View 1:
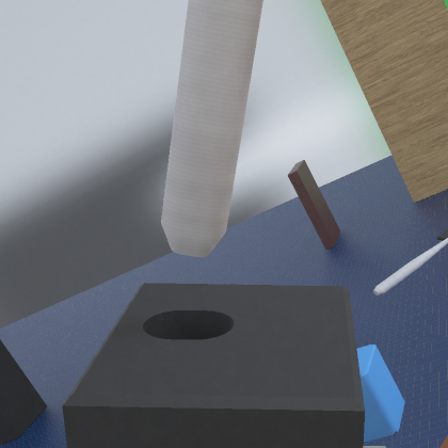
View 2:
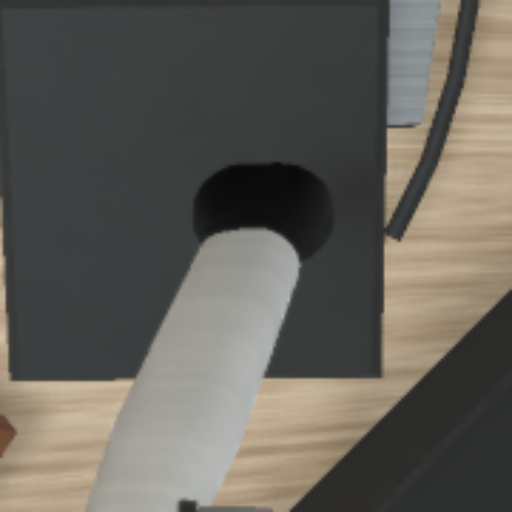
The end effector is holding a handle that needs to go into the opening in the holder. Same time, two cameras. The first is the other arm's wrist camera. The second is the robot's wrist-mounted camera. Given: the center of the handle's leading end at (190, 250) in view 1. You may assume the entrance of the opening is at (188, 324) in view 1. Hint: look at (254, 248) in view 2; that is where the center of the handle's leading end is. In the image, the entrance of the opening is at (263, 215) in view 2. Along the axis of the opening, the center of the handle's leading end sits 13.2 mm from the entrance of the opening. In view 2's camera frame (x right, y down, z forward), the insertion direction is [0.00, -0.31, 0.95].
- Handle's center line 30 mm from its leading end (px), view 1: (219, 47)
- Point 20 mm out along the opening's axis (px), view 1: (183, 203)
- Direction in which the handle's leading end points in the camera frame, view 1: [-0.19, 0.91, 0.37]
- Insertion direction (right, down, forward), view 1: [-0.01, 0.94, 0.34]
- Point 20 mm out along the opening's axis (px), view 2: (269, 303)
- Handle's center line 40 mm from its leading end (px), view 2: (169, 450)
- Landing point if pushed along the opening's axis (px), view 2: (251, 193)
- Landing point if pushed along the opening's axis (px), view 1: (193, 330)
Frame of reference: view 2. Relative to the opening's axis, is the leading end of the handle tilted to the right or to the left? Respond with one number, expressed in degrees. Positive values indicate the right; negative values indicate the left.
+10
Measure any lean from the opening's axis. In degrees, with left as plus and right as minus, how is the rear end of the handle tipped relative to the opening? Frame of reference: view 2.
+10°
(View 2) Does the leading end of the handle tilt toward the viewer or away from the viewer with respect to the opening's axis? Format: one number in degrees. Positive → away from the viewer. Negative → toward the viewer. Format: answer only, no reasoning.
+3
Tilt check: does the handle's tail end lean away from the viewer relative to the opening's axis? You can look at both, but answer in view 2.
No
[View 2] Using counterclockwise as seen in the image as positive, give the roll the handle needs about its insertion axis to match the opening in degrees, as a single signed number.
-4
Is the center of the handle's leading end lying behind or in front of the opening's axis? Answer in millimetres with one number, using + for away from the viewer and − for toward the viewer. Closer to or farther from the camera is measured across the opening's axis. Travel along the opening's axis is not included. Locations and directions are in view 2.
-2.4
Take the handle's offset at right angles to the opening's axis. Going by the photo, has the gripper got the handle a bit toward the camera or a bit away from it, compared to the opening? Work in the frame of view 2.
A bit toward the camera, 2.4 mm.
